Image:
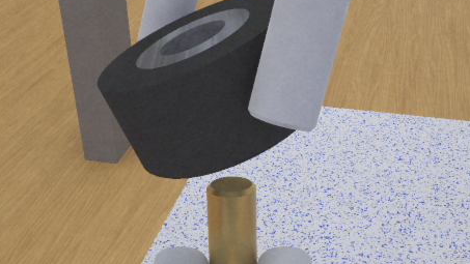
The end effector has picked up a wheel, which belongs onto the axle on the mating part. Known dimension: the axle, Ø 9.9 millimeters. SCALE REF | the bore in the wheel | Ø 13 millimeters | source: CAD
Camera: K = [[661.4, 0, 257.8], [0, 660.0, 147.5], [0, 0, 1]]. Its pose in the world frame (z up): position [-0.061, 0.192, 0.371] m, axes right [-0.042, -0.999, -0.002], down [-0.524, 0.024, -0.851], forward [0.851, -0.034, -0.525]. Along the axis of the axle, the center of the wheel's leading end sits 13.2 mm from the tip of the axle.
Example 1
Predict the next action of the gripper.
Tilt the wheel's rear end 22° right and 8° away from the camera, pivoting on its leading end. Shift the wheel 1 mm away from the camera. Then guide it straight on.
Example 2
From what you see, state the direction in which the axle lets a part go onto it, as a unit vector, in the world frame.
[-0.23, 0.00, -0.97]
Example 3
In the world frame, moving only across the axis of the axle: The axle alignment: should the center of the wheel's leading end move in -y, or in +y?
+y
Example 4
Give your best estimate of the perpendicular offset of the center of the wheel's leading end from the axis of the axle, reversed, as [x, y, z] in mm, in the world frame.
[1.4, 0.6, -0.3]
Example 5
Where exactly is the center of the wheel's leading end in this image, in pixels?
(233, 122)
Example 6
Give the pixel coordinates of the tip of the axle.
(231, 184)
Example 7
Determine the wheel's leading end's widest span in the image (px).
198 px
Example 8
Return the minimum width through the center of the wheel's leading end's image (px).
76 px
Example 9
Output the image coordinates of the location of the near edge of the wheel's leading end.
(239, 166)
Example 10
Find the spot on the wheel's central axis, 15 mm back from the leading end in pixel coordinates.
(199, 52)
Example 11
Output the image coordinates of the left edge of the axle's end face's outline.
(210, 184)
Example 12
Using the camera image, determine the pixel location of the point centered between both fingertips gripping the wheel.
(208, 90)
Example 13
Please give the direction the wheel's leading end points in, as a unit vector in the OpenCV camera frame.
[0.39, 0.82, 0.42]
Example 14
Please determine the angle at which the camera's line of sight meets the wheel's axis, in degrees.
68°
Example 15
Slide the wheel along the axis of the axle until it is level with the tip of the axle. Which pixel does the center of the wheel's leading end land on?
(234, 186)
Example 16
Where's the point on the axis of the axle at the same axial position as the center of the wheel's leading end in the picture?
(229, 120)
